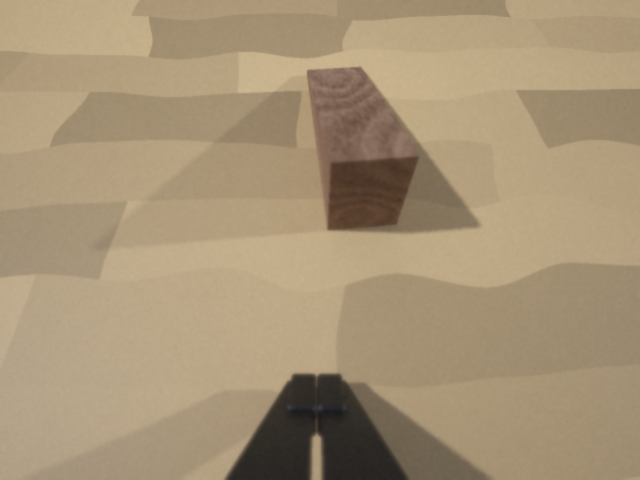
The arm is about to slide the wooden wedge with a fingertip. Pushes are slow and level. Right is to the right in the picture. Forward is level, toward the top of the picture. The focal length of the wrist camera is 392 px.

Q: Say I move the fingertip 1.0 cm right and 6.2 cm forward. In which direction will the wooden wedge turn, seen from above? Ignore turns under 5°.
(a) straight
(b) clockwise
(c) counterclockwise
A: a

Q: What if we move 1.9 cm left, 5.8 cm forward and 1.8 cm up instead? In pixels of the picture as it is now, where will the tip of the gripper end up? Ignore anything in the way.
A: (251, 164)

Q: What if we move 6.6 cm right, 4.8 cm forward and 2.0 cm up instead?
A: (556, 189)

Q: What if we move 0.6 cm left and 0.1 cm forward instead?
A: (294, 383)

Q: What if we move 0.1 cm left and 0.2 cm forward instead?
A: (313, 376)
